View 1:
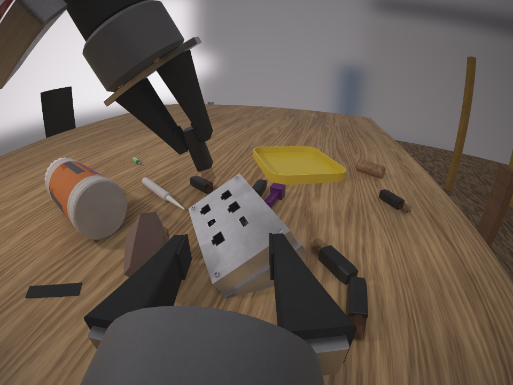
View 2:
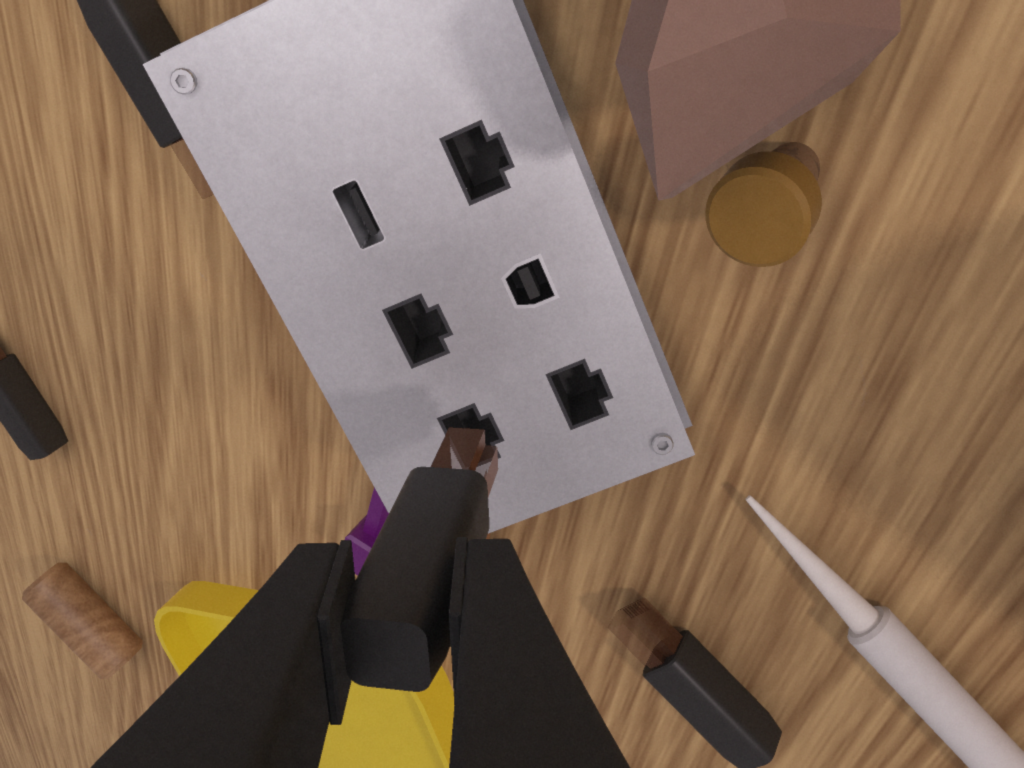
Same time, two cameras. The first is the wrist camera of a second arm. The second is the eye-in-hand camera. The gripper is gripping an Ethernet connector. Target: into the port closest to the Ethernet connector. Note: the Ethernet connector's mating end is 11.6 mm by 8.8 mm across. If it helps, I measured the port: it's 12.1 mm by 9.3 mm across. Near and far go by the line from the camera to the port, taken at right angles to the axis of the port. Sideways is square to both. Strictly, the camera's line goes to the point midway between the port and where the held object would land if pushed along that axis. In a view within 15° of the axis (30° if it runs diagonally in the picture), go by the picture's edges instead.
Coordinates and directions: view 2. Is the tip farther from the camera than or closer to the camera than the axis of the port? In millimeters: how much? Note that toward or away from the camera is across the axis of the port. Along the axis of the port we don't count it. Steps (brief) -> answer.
View 2: tip at (468, 455), port at (469, 437)
View 1: tip at (211, 181), port at (226, 194)
Let g be the gap along the axis, d the offset away from view 2's camera, and s the offset to the right in view 2
s ≈ 0.2 mm
In view 2 it looks 3.2 mm out along the axis: 0.42 g + 0.91 d = 3.2
In view 1 it looks 17.9 mm out along the axis: 0.87 g + 0.42 d + 0.25 s = 17.9
Solving: g = 24.2 mm, d = -7.7 mm
Answer: 7.7 mm closer
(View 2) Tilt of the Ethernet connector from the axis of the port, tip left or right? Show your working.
Tip at (468, 455)
50 mm back along its center line: (390, 642)
If it were straight, that would be at (453, 617)
The difference has a component of 61.3 px left
At about 7.32 px/mm, that's 61.3 / 7.32 = 8.4 mm
Its rear end leans asin(8.4 / 50) = 10° that way, so its tip points right
Answer: right
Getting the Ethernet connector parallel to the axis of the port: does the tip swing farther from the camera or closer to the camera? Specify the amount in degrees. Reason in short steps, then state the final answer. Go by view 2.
Tip at (468, 455)
50 mm back along its center line: (390, 642)
If it were straight, that would be at (453, 617)
The difference has a component of 34.6 px farther from the camera
At about 6.08 px/mm, that's 34.6 / 6.08 = 5.7 mm
Its rear end leans asin(5.7 / 50) = 7° that way, so its tip points closer to the camera
Answer: 7° farther
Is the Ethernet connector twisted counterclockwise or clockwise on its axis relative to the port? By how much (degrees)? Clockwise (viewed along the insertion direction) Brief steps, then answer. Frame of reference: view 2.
Across its tip, its midline runs from (445, 453) to (492, 456)
Matched to the port, that would run from (447, 461) to (490, 448)
So it's rolled about 22° clockwise
Answer: 22° clockwise
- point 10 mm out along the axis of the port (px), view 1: (221, 187)
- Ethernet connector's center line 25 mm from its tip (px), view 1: (201, 157)
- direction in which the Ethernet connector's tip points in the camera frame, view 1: [0.28, 0.82, 0.49]
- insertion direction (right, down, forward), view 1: [0.45, 0.72, 0.54]
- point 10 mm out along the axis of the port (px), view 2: (467, 459)
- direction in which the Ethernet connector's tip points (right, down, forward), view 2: [0.18, -0.45, 0.87]
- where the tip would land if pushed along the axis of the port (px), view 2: (473, 403)
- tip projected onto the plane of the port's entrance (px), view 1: (225, 200)
